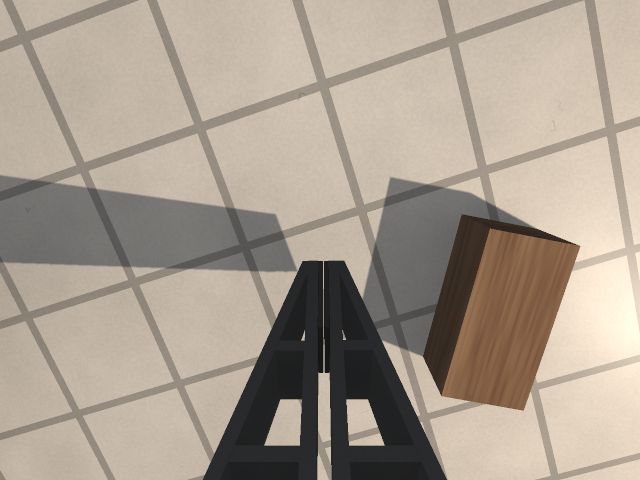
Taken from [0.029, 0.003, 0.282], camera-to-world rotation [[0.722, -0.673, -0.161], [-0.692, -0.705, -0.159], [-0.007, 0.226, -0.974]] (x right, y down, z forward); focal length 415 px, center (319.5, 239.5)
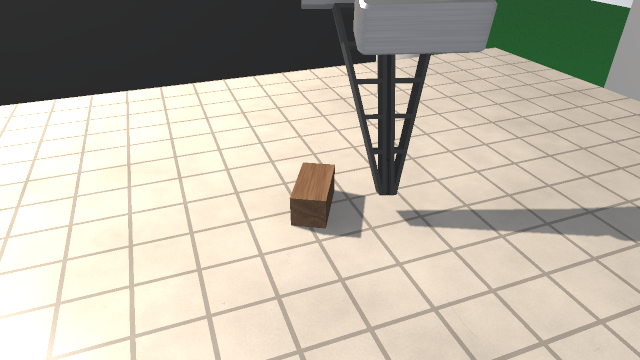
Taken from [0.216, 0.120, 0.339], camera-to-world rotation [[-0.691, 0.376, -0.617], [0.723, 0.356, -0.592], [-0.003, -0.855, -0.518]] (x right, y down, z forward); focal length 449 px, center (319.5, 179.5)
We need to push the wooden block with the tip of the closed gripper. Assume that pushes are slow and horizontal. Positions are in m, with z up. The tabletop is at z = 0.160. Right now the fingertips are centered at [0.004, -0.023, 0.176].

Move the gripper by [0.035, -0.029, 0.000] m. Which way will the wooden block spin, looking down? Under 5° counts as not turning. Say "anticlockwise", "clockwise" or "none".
clockwise

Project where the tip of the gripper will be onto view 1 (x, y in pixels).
[493, 273]
